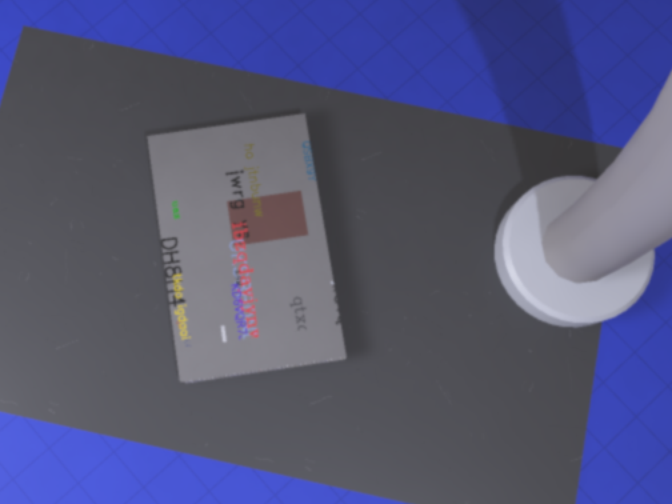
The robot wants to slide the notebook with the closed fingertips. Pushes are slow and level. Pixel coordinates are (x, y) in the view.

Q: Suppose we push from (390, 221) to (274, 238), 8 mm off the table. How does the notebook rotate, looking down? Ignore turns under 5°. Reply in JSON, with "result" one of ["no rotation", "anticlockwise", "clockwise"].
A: {"result": "no rotation"}
